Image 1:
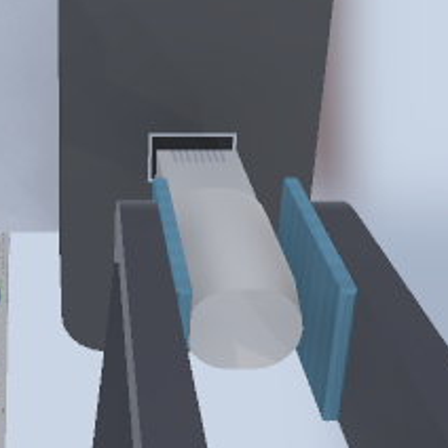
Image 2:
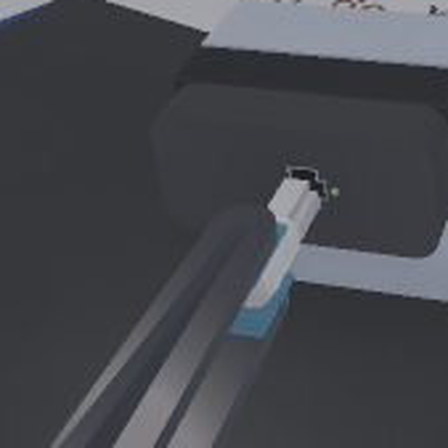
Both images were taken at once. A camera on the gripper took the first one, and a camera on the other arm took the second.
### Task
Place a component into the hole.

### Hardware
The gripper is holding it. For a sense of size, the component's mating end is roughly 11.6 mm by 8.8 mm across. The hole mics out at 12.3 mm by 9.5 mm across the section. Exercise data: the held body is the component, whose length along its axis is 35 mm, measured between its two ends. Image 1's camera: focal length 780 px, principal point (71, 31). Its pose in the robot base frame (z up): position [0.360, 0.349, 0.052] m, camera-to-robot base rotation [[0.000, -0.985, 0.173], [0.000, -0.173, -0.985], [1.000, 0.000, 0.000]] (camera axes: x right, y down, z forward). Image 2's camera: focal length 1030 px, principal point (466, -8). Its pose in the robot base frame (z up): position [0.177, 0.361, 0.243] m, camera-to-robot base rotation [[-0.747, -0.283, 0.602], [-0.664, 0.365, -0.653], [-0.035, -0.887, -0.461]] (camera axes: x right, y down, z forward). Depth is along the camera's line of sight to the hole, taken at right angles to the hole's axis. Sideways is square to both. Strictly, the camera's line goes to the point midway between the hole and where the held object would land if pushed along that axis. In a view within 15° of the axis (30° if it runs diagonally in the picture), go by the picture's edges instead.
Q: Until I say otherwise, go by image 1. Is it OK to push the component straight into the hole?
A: Yes. It's lined up and straight, so guide it straight in.
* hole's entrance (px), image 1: (191, 157)
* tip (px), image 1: (195, 169)
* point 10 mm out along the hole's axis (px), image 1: (202, 191)
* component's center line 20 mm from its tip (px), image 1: (219, 248)
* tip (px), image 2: (299, 196)
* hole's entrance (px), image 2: (304, 187)
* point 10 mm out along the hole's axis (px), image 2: (290, 211)
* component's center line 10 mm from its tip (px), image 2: (285, 220)
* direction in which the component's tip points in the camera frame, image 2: [0.22, -0.46, 0.86]
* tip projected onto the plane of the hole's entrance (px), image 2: (304, 187)
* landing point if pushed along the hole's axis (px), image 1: (191, 157)
